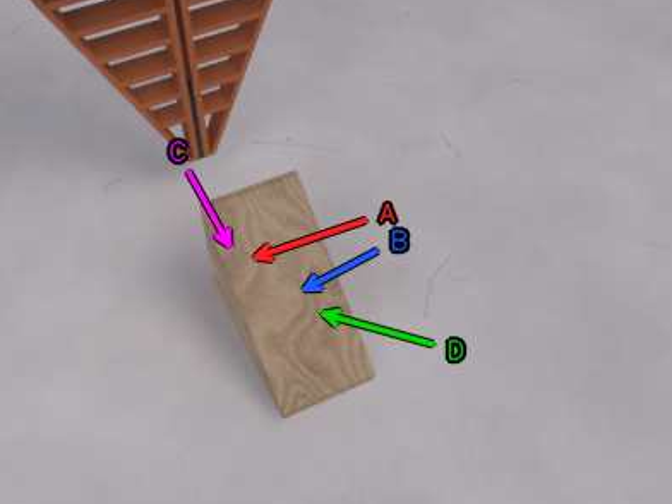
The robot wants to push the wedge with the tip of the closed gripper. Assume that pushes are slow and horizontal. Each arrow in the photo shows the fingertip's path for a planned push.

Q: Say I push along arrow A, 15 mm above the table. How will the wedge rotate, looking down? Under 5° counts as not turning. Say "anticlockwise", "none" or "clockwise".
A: anticlockwise
